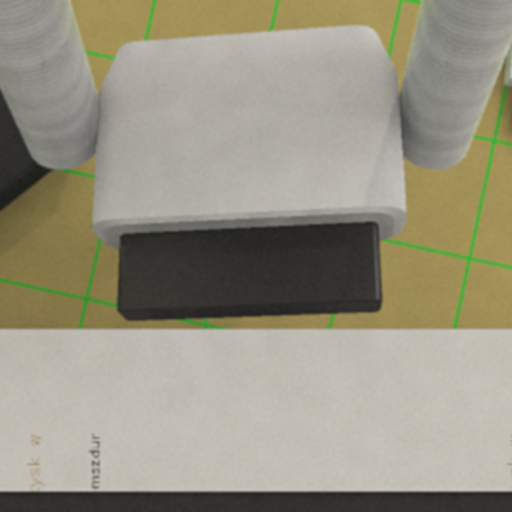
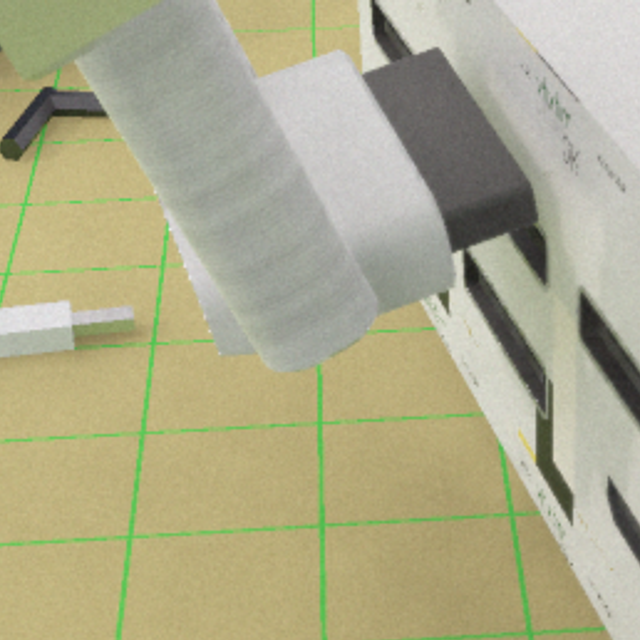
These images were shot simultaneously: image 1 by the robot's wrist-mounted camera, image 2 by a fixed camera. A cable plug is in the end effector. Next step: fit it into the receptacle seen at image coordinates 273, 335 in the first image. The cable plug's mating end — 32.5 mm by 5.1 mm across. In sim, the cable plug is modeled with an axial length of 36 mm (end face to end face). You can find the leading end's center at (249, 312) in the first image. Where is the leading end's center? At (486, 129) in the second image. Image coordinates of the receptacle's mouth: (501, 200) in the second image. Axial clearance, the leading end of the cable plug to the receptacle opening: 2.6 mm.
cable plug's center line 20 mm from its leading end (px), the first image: (248, 164)
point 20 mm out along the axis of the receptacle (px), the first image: (273, 191)
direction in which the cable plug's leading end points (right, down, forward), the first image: [0.01, 0.97, -0.24]
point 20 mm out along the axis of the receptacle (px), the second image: (331, 226)
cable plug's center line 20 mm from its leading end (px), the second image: (315, 191)
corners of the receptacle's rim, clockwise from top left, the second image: (460, 119), (547, 241), (547, 289), (461, 164)
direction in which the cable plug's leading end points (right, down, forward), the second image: [0.93, -0.36, 0.09]
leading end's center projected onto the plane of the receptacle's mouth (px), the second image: (509, 126)
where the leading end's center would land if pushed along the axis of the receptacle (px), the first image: (249, 332)
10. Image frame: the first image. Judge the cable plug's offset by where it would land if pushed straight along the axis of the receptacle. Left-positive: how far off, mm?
3 mm
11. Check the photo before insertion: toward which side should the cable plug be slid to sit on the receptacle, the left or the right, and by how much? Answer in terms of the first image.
The right, 3 mm
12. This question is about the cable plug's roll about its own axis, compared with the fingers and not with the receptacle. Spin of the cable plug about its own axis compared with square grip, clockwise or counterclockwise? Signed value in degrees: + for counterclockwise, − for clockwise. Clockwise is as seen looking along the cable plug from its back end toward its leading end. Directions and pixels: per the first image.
-5.8
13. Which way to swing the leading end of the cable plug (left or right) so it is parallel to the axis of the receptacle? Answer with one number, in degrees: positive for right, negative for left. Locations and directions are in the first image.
-0.5
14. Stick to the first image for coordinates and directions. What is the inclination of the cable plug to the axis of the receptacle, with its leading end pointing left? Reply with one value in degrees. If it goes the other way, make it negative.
-0.5
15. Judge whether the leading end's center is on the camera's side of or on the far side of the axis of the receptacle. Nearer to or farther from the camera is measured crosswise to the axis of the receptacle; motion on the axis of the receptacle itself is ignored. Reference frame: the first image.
camera's side
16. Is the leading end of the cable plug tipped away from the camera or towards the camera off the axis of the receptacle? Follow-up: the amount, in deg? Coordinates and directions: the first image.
12.3 degrees towards
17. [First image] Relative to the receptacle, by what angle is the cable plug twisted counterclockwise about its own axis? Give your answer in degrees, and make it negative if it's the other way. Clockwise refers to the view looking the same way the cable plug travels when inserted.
-5.7
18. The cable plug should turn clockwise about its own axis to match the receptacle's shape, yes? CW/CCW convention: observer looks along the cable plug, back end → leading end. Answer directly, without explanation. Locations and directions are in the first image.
no
